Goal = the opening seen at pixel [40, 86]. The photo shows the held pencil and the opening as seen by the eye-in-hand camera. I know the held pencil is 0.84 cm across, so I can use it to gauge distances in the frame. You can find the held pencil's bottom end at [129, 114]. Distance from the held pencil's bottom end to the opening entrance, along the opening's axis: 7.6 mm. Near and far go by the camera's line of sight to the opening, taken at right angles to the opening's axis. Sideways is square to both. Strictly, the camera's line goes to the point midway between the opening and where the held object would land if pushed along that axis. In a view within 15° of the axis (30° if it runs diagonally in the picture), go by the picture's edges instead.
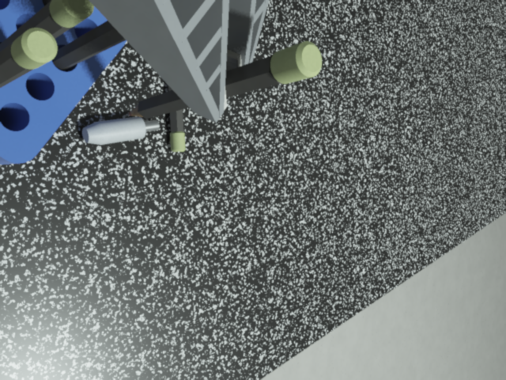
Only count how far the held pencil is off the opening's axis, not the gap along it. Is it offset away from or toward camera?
Away

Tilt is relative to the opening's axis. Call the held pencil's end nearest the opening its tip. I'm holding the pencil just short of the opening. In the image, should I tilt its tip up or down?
Up

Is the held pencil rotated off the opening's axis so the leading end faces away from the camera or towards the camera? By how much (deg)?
away, 5 degrees

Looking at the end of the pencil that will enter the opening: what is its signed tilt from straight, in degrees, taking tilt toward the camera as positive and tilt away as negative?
-5°
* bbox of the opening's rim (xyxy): [25, 72, 54, 100]
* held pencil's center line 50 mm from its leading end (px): [182, 97]
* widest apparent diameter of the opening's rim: 30 px
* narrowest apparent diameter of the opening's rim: 26 px
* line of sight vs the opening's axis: 19 degrees
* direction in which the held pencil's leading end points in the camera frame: [-0.59, -0.02, 0.81]
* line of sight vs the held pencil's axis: 22 degrees
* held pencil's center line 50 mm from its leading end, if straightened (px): [194, 100]
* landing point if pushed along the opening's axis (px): [121, 115]
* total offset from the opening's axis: 35.4 mm
